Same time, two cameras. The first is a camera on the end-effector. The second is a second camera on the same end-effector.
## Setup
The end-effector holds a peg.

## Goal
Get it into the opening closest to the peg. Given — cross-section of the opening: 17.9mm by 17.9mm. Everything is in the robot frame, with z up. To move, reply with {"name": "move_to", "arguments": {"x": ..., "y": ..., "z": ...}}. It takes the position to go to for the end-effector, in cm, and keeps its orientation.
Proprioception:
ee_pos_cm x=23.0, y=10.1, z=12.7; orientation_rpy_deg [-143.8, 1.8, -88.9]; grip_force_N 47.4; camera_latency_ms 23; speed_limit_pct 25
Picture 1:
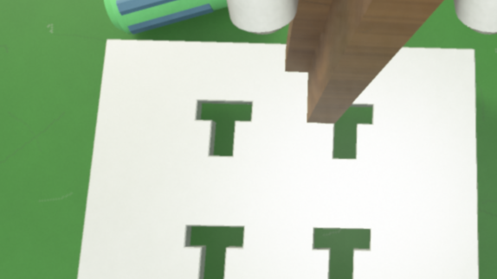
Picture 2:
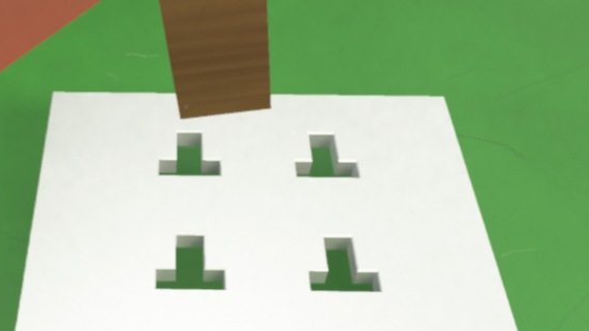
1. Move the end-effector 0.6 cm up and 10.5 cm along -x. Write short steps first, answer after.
Now at x=23.0, y=10.1, z=12.7
Move by x=-10.5, y=0.0, z=0.6
x: 23.0 - 10.5 = 12.5
y: 10.1 + 0.0 = 10.1
z: 12.7 + 0.6 = 13.3
Answer: {"name": "move_to", "arguments": {"x": 12.5, "y": 10.1, "z": 13.3}}

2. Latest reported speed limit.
25%
